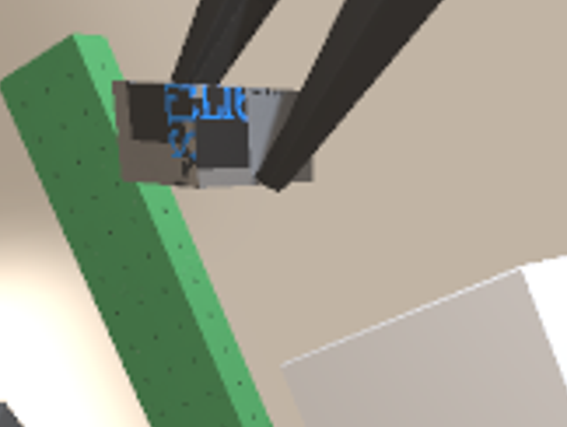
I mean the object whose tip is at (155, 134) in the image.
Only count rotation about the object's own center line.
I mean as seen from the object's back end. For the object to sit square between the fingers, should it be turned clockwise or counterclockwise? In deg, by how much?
18 deg counterclockwise

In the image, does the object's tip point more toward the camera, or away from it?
Toward
